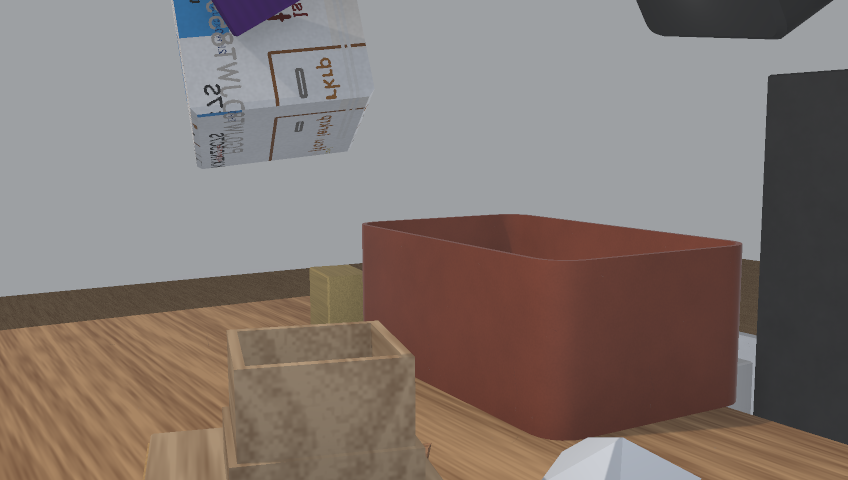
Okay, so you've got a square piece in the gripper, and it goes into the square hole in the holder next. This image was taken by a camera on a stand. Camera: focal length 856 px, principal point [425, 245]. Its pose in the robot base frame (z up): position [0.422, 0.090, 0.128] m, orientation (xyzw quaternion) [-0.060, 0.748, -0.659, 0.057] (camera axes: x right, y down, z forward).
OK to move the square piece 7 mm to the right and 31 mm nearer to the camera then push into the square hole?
No. That move goes the wrong way. Tilt the square piece's upper end 8 deg to the right and 19 deg nearer to the camera, pivoting on its bottom. Move the square piece 7 mm to the right and 31 mm further from the camera. Then slide it straight in.

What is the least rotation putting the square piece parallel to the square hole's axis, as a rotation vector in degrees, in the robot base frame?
[-15, -14, 0]

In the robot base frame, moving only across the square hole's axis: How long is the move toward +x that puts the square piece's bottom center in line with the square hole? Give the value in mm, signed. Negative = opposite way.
3

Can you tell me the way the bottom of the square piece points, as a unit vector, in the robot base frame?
[-0.24, 0.26, -0.93]

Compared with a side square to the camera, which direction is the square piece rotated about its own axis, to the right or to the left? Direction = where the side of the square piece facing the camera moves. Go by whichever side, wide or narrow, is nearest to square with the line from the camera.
right

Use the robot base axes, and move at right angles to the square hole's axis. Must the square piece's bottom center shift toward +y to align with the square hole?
no

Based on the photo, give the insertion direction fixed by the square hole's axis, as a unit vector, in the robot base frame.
[0.00, 0.00, -1.00]

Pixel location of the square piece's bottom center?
[280, 135]

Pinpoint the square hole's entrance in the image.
[314, 342]

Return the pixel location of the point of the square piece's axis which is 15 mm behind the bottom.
[269, 73]

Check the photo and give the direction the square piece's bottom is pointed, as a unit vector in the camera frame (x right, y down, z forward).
[0.20, 0.96, -0.18]

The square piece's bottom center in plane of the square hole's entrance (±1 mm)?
no

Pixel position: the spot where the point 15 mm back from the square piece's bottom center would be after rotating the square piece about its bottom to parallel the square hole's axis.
[278, 67]

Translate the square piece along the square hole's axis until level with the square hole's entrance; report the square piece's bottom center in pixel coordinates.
[286, 374]

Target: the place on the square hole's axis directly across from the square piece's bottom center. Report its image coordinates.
[309, 135]
